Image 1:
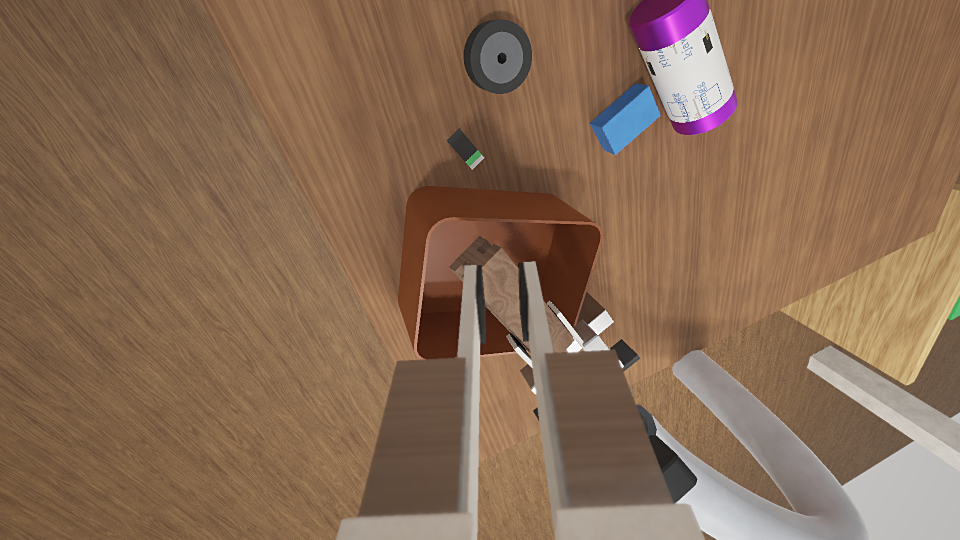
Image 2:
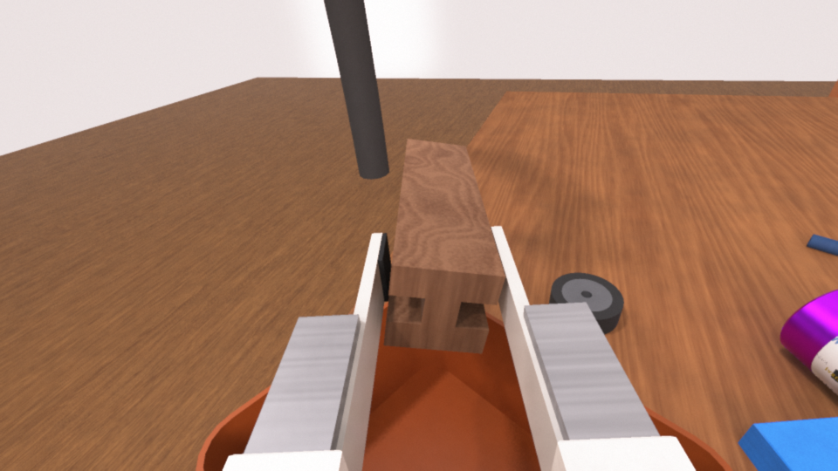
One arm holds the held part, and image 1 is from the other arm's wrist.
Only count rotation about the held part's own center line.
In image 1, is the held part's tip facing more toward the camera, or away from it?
toward
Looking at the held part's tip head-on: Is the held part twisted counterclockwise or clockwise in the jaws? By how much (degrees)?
counterclockwise, 11 degrees
